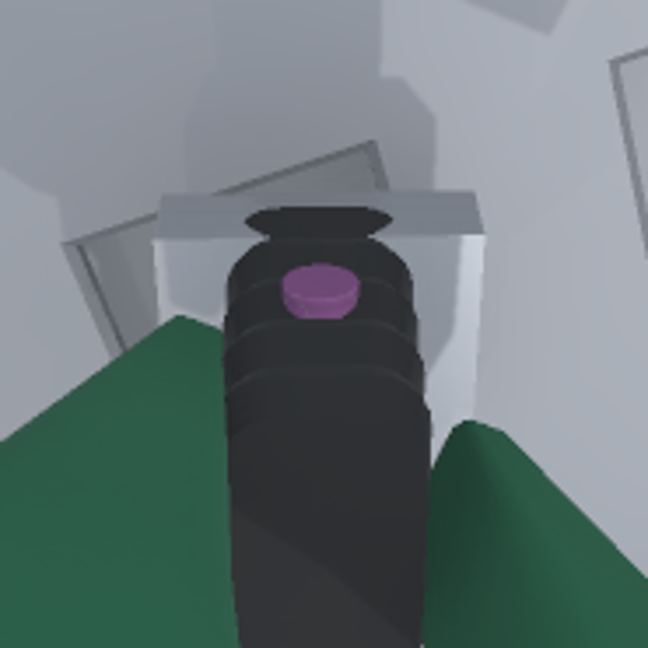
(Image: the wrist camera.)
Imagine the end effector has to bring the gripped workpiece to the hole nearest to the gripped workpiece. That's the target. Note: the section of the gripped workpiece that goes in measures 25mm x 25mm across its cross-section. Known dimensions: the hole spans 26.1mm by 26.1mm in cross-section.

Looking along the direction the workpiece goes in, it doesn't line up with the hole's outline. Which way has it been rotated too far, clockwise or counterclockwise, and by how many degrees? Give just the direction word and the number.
clockwise 16.6

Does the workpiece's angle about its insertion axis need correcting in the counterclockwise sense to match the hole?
Yes.

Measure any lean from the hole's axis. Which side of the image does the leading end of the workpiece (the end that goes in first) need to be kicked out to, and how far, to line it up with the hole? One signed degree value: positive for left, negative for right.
4.6°

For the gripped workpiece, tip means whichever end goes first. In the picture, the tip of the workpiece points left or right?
right

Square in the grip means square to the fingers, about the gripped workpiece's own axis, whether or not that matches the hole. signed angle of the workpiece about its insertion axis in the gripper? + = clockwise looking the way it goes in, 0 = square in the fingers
-23.5°

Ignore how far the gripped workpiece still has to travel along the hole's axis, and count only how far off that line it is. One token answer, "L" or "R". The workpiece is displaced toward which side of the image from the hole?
R

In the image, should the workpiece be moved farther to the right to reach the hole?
No

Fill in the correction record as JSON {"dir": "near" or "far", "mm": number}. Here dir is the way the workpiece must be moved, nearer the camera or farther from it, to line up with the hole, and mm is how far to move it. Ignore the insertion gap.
{"dir": "far", "mm": 3}

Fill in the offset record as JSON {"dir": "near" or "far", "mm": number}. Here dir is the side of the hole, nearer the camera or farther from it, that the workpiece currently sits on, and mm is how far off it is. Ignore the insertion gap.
{"dir": "near", "mm": 3}

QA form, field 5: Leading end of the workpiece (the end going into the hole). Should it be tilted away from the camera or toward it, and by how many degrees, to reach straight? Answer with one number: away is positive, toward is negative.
3.5°

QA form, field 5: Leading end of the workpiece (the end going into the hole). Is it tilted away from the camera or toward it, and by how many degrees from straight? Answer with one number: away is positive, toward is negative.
-3.5°
